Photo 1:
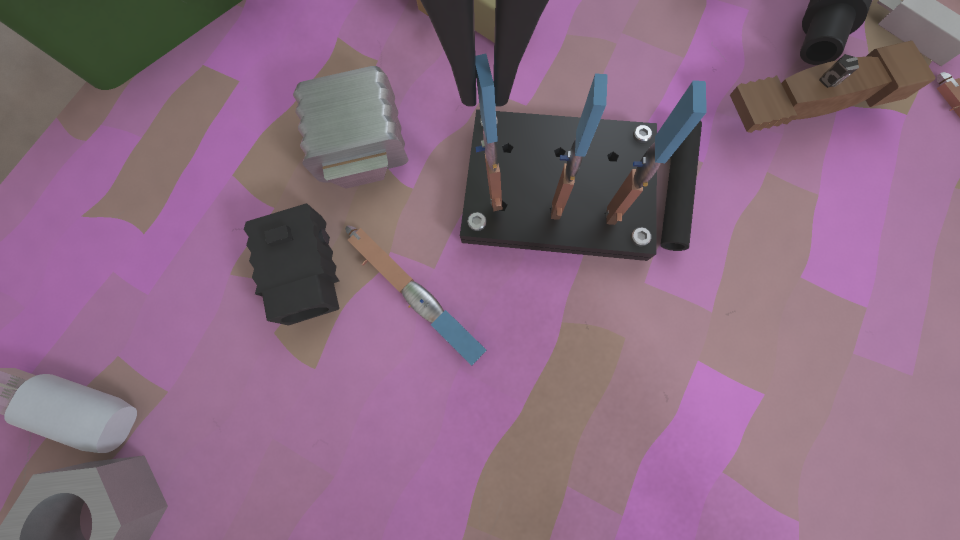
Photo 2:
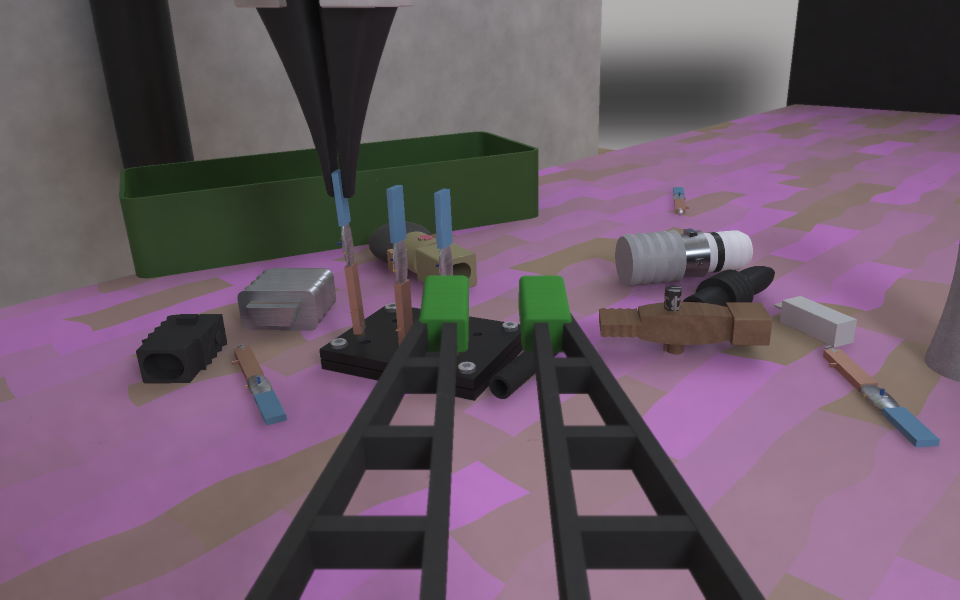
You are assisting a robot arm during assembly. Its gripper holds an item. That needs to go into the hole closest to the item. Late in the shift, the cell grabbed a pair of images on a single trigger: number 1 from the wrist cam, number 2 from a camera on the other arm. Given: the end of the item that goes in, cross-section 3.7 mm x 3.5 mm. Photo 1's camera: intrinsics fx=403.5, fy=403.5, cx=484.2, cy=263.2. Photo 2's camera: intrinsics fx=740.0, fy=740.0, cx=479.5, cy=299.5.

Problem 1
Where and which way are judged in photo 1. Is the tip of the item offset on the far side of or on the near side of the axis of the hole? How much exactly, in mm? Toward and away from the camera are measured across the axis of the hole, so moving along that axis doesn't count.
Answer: Near side, 0.5 mm
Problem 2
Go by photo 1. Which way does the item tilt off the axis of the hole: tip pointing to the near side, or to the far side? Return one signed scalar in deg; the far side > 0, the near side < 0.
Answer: 0
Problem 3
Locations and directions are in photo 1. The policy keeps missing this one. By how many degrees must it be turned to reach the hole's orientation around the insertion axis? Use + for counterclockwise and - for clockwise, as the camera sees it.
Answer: -18°
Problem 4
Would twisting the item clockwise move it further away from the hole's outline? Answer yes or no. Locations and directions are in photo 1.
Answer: No
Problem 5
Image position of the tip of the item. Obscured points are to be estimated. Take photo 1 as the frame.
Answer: [496, 206]
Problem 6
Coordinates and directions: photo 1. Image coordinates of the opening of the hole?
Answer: [501, 205]
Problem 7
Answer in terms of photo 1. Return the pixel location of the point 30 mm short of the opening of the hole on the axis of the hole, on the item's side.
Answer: [502, 164]
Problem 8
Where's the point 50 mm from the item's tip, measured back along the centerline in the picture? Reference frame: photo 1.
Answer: [488, 125]
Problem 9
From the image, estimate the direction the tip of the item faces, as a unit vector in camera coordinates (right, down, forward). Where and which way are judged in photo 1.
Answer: [0.06, 0.24, 0.97]
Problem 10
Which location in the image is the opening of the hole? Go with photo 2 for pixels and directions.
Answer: [365, 341]
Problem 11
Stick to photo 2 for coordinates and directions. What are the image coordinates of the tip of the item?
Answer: [361, 341]
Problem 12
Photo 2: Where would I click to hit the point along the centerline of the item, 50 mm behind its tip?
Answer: [344, 219]
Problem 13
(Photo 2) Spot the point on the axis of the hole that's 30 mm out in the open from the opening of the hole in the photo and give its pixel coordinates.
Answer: [358, 270]
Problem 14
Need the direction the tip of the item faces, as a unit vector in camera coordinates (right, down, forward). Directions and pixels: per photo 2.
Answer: [0.07, 0.93, 0.37]
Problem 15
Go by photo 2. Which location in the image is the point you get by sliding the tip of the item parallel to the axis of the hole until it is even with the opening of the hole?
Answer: [361, 341]
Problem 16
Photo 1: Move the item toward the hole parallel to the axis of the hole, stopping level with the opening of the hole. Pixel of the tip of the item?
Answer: [496, 207]
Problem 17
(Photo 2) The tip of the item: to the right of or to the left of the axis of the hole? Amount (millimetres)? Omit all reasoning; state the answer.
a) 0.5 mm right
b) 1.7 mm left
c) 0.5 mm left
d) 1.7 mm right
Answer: b
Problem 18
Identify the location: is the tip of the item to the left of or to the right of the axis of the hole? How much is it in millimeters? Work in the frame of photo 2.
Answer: Left, 1.7 mm
